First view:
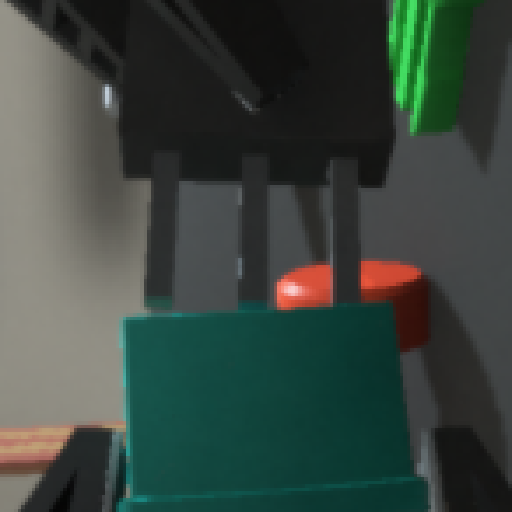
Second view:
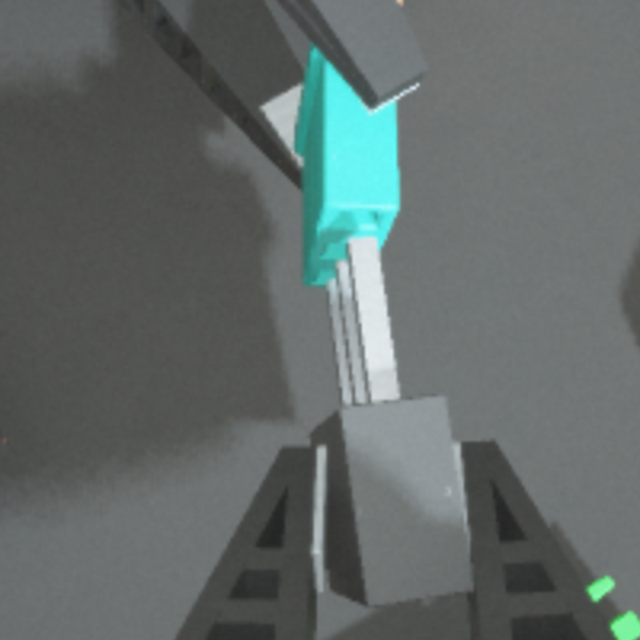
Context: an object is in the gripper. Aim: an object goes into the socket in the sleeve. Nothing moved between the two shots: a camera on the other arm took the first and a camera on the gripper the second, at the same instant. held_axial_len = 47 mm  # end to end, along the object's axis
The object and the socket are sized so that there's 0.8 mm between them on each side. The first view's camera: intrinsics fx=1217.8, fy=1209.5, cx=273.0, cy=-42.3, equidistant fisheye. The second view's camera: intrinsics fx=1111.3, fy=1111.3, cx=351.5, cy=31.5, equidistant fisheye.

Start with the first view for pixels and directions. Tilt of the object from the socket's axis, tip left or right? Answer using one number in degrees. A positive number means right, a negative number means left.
-5
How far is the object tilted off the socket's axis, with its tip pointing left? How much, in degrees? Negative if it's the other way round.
5
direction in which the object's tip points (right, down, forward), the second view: [-0.13, -0.90, 0.41]
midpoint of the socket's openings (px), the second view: x=346, y=251
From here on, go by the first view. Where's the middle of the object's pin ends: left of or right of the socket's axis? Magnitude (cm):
left, 0.03 cm
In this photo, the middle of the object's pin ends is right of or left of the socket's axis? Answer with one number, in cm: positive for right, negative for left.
-0.03
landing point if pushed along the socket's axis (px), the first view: x=253, y=320
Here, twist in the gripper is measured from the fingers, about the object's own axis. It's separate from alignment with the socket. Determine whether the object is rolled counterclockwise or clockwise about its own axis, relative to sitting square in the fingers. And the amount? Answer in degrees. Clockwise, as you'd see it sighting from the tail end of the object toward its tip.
clockwise, 10 deg
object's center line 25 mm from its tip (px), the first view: x=255, y=142
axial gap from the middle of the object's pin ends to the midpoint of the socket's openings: 0.18 cm
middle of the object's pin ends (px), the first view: x=252, y=306
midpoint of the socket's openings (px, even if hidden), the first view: x=256, y=319
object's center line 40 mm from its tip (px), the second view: x=387, y=543
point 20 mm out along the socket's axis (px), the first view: x=244, y=175
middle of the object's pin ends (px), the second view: x=348, y=262
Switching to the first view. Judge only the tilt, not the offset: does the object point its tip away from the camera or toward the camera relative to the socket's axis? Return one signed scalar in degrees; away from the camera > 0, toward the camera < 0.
-8
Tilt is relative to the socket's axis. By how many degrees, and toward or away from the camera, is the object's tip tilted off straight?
8 degrees, toward the camera.
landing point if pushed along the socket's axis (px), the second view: x=348, y=250
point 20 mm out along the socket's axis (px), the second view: x=347, y=388
